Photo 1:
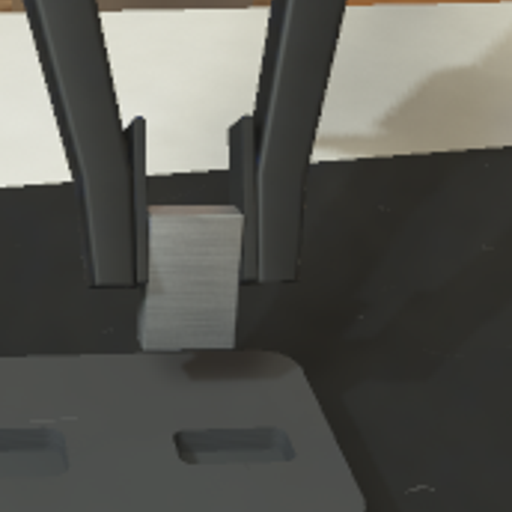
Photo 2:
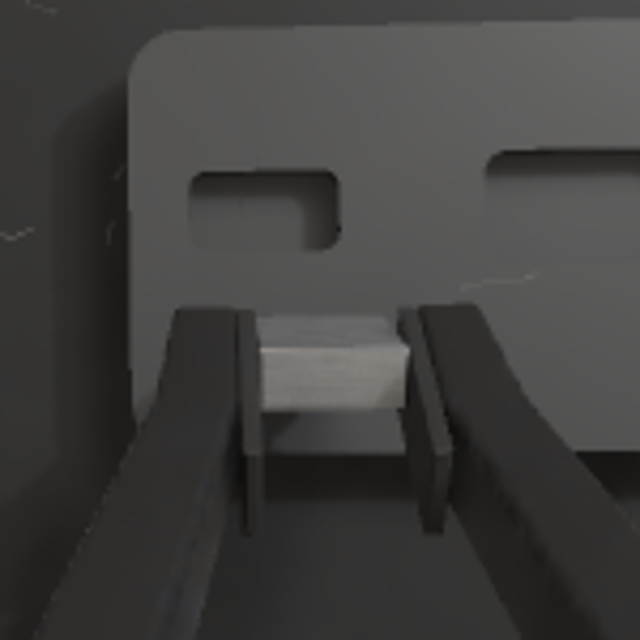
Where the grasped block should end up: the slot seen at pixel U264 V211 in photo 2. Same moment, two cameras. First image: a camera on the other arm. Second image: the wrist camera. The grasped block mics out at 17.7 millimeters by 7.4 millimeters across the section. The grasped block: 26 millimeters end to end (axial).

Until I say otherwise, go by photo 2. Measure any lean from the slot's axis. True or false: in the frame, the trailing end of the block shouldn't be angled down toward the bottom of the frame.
True
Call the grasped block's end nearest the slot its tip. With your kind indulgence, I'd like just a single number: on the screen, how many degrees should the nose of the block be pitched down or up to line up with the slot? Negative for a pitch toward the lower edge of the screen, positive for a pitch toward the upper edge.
-9°
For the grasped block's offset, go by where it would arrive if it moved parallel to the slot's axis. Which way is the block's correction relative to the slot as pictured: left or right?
Left
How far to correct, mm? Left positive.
6.9 mm
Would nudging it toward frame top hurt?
No
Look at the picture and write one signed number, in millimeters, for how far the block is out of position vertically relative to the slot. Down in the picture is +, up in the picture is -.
+18.7 mm
